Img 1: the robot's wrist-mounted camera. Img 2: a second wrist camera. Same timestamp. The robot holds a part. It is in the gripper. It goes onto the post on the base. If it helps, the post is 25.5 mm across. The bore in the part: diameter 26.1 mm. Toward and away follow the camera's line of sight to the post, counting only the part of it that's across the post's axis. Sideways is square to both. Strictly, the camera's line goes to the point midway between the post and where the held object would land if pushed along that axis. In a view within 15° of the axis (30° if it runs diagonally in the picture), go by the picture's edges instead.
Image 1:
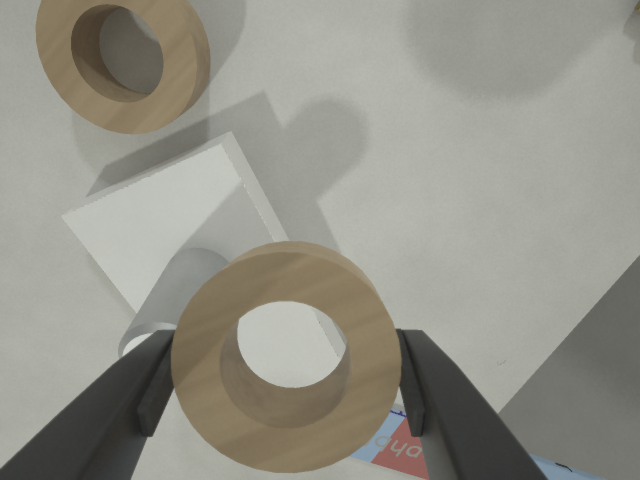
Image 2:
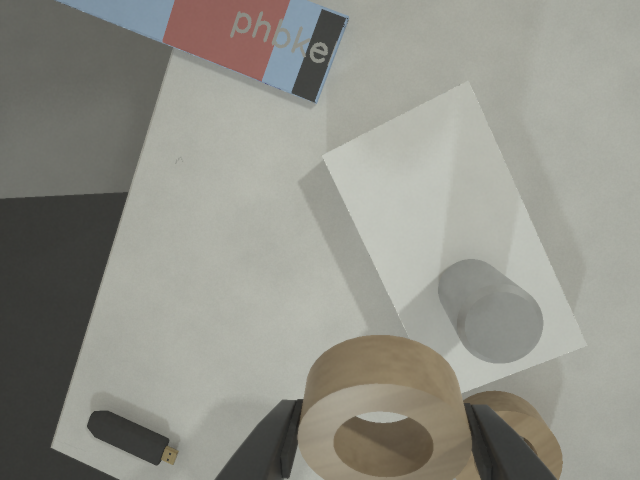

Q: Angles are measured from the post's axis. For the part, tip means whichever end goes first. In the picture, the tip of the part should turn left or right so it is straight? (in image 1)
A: left

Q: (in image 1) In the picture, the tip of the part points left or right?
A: right

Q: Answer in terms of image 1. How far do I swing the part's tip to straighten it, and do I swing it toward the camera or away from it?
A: 19°, toward the camera

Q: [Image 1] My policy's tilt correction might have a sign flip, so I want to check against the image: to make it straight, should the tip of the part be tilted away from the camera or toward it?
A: The tip should be tilted toward the camera.

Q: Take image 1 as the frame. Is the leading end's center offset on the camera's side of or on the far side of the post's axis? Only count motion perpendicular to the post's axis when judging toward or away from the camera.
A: camera's side

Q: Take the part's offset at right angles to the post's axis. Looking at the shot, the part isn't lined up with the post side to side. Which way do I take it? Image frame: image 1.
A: Left

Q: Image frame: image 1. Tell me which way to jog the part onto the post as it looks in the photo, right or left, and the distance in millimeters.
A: Left, 29.4 millimeters
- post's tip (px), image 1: (162, 364)
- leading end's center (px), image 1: (292, 335)
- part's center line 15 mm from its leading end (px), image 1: (287, 360)
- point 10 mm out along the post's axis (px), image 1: (149, 392)
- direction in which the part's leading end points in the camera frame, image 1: [0.01, -0.12, 0.99]
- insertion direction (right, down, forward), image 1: [0.00, -0.46, 0.89]
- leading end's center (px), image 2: (381, 393)
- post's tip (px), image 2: (501, 326)
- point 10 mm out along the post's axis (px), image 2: (511, 338)
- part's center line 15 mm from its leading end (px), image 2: (382, 436)
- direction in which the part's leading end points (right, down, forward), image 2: [0.10, -0.47, 0.88]
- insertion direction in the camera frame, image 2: [0.13, -0.14, 0.98]
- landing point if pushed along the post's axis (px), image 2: (380, 379)
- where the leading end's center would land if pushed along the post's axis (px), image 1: (294, 312)
